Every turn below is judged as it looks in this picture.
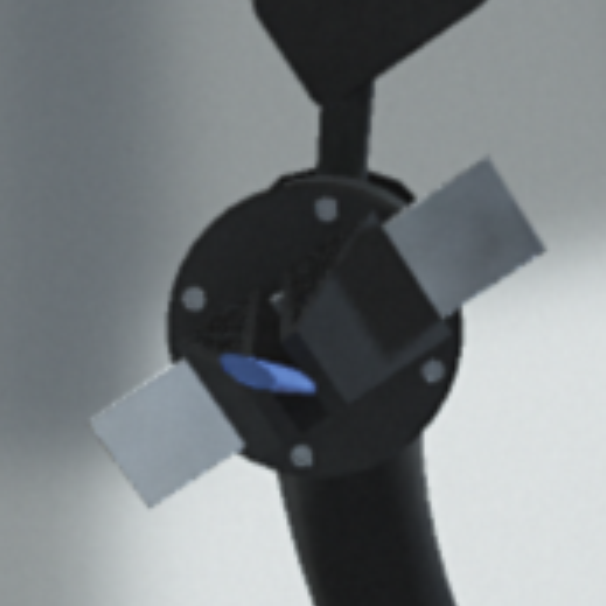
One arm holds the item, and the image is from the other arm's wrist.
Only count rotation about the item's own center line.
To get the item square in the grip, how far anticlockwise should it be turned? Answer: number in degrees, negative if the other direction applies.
-32
